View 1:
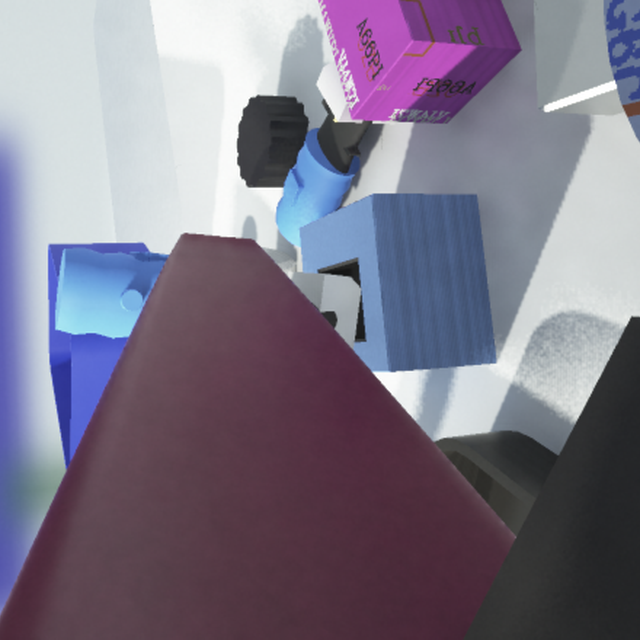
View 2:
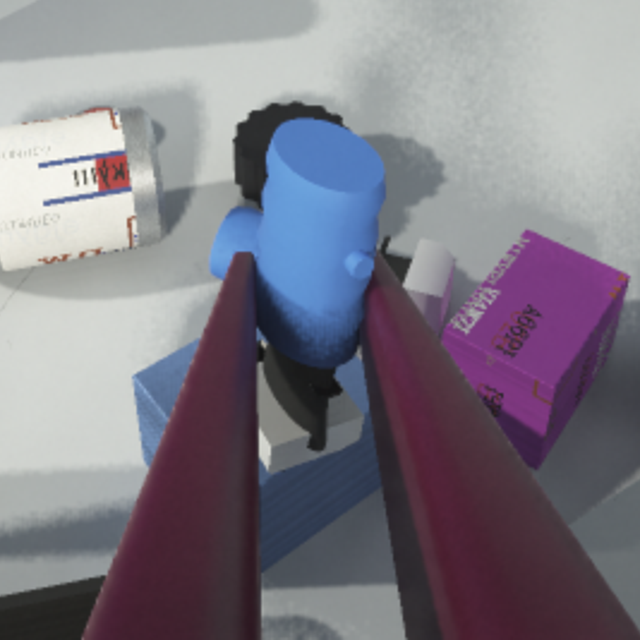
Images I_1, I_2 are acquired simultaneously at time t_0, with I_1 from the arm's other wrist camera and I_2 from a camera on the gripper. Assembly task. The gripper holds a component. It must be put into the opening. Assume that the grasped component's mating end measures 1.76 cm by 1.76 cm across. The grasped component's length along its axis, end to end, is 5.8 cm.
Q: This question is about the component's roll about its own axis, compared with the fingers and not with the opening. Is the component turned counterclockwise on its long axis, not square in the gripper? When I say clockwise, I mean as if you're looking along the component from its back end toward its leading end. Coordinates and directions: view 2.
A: yes
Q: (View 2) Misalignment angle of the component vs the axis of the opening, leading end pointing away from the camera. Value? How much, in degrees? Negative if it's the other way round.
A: -6
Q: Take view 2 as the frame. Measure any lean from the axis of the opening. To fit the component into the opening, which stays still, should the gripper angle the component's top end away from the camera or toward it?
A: Angle the top end 6 degrees toward the camera.
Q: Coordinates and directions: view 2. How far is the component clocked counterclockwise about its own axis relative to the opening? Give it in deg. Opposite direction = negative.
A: -10
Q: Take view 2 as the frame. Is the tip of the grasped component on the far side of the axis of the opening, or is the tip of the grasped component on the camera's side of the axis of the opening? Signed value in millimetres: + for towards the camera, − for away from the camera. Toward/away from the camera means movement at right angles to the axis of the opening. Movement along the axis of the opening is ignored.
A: 17.3
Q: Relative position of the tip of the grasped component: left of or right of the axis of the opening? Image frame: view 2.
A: right
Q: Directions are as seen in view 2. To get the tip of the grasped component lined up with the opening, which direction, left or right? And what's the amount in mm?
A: 6.6 mm left
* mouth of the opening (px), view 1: (340, 303)
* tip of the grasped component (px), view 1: (340, 319)
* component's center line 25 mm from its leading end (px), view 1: (226, 307)
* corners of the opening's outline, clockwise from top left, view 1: (318, 271), (356, 260), (364, 338), (325, 341)
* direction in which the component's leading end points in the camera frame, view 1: [0.97, 0.11, 0.23]
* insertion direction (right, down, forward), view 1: [0.96, -0.04, 0.27]
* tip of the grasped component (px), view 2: (288, 432)
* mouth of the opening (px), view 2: (251, 392)
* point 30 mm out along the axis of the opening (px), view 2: (247, 282)
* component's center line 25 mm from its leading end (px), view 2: (303, 322)
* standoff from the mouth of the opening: 10.9 mm
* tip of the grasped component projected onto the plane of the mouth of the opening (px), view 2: (288, 470)
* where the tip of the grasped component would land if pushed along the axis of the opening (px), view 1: (385, 316)
